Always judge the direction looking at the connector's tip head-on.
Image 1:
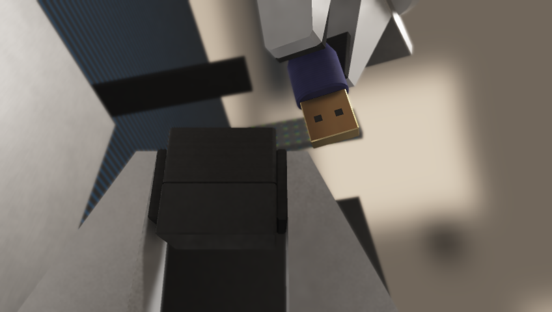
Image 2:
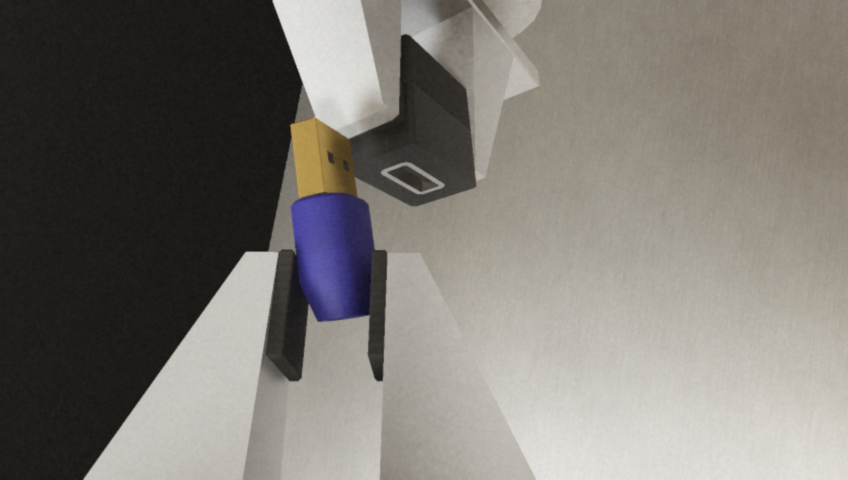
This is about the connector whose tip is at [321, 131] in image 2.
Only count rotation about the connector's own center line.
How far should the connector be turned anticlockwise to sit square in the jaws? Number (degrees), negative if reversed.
19.0

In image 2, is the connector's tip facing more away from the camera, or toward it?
away

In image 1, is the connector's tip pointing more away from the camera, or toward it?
toward

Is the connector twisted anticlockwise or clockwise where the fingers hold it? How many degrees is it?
19.0° clockwise
